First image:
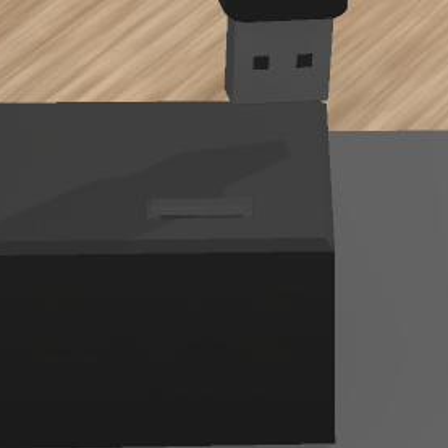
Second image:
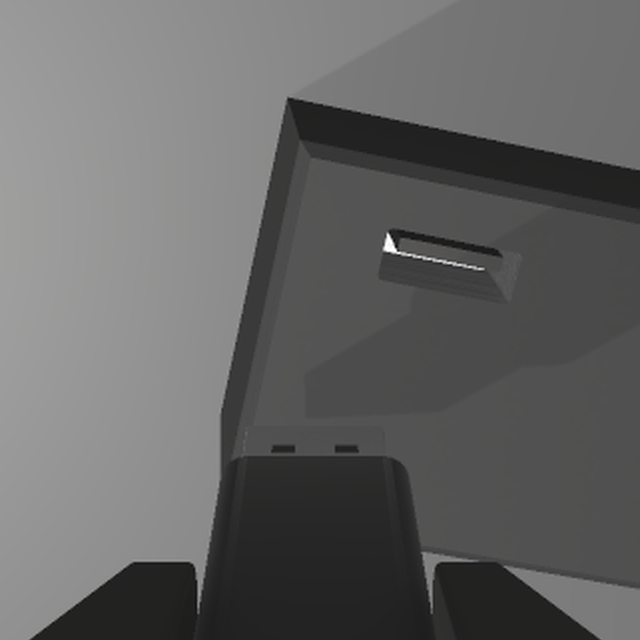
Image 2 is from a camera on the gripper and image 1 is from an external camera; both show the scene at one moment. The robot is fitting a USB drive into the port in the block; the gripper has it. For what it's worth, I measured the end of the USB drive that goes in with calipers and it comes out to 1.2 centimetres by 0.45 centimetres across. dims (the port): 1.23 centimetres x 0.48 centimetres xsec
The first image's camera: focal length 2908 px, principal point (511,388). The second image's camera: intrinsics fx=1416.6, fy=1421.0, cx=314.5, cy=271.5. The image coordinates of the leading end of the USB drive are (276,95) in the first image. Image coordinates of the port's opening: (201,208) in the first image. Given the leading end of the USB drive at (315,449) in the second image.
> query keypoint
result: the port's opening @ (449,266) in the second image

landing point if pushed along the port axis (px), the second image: (311,424)
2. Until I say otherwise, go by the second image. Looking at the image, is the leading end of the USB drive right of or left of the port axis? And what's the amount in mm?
left, 16.5 mm
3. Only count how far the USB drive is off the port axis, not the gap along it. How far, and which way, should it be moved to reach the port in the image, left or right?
16.5 mm right
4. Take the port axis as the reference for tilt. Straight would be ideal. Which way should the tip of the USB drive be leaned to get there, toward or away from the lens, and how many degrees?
Toward the lens, 2°
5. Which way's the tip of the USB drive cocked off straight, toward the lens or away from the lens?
Away
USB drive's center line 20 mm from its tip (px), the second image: (315,548)
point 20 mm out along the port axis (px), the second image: (490,333)
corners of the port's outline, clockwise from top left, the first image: (148,198), (253,197), (254,217), (147,219)
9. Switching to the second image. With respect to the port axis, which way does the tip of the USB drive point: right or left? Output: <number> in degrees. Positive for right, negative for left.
3
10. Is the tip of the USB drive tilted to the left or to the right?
The tip is tilted to the right.
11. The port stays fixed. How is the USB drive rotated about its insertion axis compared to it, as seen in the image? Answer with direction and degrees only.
counterclockwise 12 degrees
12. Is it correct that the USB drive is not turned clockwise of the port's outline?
Yes
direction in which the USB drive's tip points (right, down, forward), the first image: [-0.09, 0.84, 0.54]
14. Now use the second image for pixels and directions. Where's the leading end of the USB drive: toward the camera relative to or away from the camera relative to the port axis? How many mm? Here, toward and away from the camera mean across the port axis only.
away, 10.0 mm
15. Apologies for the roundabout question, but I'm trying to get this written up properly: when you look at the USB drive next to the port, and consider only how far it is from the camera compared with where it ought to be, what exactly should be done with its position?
Move it closer to the camera
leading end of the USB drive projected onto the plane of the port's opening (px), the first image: (276,137)
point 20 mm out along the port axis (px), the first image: (196,54)
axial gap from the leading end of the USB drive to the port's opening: 5.8 mm
